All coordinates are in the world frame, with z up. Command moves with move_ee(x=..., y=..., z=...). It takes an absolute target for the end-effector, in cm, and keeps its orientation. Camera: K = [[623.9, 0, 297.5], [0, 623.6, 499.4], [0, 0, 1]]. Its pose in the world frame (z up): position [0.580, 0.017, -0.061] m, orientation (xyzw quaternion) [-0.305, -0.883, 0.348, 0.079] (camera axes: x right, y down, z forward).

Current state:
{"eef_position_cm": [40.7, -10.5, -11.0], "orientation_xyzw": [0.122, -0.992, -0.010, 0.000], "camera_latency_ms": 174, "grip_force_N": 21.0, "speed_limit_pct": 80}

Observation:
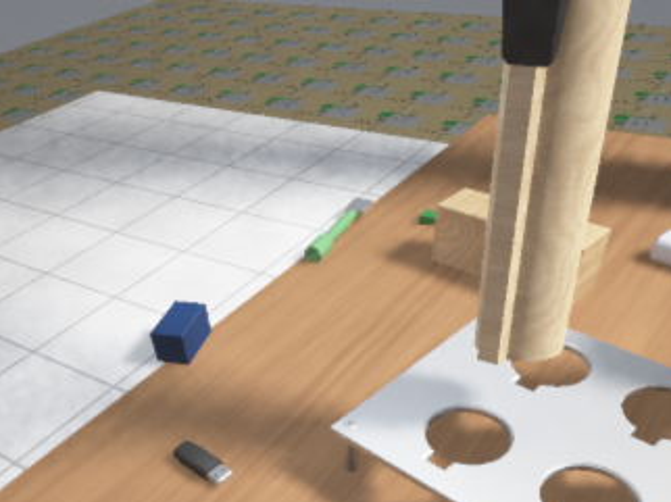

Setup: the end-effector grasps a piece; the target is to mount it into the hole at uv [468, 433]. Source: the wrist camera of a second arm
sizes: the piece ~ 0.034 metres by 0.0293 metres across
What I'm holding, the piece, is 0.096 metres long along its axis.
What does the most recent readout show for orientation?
[0.122, -0.992, -0.010, 0.000]

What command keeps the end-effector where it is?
move_ee(x=40.7, y=-10.5, z=-11.0)

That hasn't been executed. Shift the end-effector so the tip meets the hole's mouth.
move_ee(x=43.0, y=-10.2, z=-13.6)
